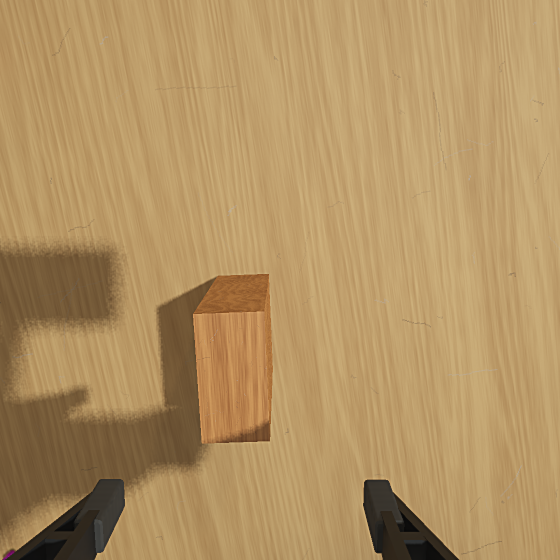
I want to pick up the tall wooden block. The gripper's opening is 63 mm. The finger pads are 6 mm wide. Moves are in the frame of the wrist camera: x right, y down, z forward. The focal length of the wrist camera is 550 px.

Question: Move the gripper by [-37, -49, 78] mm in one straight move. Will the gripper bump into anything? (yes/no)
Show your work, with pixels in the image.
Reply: Path of the gripper's tip: [244, 493] to [164, 297]
Height above the table: 157 mm to 71 mm
After 85 mm, a finger hits the tall wooden block at [257, 327].
Answer: yes
